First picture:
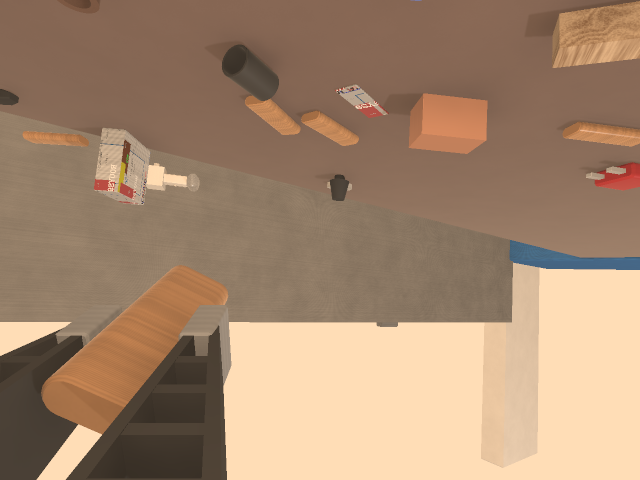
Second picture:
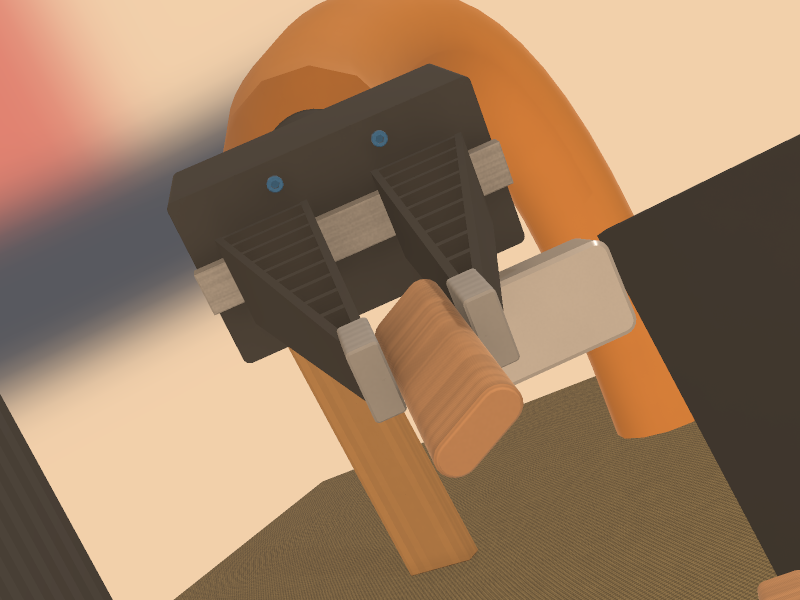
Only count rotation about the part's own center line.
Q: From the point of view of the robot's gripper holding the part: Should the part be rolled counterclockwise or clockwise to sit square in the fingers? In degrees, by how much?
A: 29 deg counterclockwise
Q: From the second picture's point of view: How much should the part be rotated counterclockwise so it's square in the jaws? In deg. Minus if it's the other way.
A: -29
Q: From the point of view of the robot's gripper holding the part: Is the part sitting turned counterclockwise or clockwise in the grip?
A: clockwise
